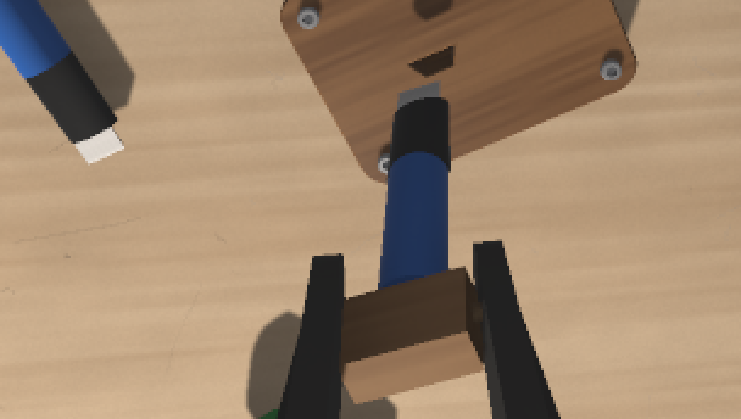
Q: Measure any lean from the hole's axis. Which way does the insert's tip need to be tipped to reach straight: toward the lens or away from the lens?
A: Away from the lens, by 4.9°.

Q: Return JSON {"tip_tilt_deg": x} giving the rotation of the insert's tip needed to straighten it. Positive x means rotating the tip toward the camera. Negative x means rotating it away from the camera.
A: {"tip_tilt_deg": -4.9}

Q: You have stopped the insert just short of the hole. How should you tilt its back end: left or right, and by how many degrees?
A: Right, 2.6°

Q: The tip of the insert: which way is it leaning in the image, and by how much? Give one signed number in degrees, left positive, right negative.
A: -2.6°

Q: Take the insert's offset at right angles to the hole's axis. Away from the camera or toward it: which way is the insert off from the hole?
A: away

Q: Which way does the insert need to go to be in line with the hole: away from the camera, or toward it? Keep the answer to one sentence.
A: It needs to go toward the camera.

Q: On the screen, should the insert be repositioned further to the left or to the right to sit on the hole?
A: It should be repositioned further to the right.

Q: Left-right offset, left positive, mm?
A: 2.8 mm

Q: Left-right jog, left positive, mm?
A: -2.8 mm
